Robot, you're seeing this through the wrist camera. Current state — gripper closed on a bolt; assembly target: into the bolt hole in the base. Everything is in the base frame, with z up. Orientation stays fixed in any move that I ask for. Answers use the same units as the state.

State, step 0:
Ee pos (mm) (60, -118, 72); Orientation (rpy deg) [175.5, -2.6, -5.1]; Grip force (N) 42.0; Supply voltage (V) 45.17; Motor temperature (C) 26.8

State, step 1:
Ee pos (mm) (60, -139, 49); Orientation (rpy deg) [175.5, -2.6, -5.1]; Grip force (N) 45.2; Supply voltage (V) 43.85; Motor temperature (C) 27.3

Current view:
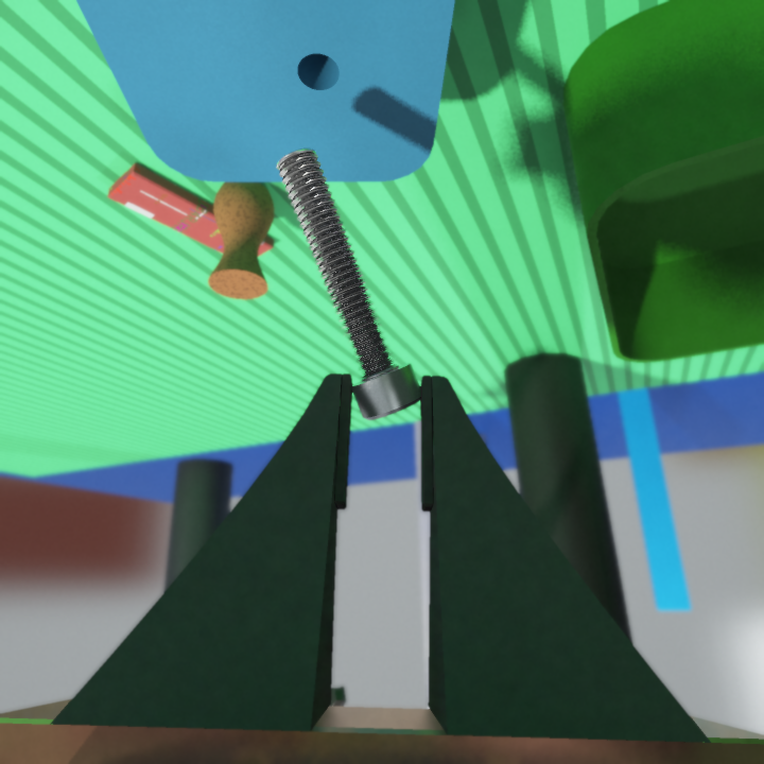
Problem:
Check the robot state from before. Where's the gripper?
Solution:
(60, -139, 49)
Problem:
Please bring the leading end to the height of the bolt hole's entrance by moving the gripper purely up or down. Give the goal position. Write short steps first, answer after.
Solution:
Now at (60, -139, 49)
Move by (0, 0, -20)
x: 60 + 0 = 60
y: -139 + 0 = -139
z: 49 - 20 = 29
So: (60, -139, 29)
